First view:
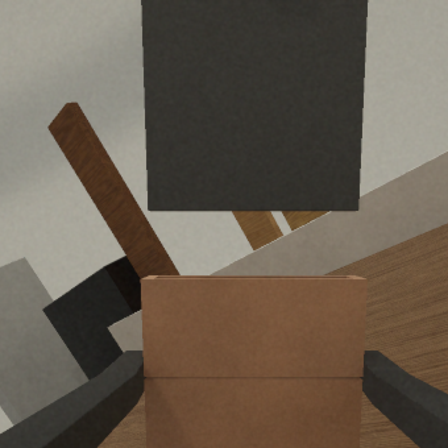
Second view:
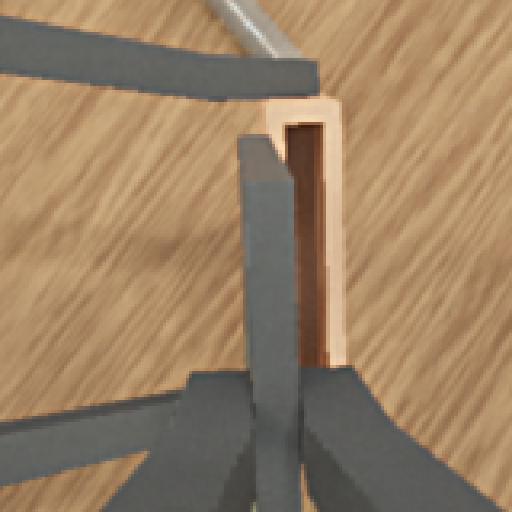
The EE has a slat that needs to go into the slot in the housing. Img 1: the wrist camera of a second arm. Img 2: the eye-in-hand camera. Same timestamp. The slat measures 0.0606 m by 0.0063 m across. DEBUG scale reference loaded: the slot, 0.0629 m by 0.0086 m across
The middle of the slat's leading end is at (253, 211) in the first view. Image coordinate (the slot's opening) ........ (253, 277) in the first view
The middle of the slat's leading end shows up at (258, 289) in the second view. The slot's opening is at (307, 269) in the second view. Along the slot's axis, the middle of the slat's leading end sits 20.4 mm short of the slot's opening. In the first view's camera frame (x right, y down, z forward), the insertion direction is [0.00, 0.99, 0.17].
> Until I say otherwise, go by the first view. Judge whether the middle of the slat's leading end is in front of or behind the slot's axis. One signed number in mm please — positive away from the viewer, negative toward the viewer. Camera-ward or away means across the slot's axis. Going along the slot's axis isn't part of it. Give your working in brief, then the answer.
Leading end at (253, 211), slot at (253, 277)
Gap along the axis ≈ 20.4 mm
Pushed straight in, it lands at (252, 280)
Its miss has a component of 3.2 px toward the viewer
Scale that way ≈ 0.29 px/mm
Offset = 3.2 / 0.29 = 11.0 mm
Answer: -11.0

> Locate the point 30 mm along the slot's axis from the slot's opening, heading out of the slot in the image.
(253, 181)

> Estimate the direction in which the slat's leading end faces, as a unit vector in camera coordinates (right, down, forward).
[0.00, 0.99, 0.17]

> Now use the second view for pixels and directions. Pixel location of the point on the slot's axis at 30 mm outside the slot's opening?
(319, 300)

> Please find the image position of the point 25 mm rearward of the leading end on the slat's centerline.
(262, 319)

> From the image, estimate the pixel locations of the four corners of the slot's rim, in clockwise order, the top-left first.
(283, 122), (324, 121), (329, 407), (291, 409)

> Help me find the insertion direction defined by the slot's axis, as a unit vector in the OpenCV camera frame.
[0.00, -0.24, 0.97]

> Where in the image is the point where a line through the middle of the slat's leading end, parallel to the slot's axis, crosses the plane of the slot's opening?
(255, 269)
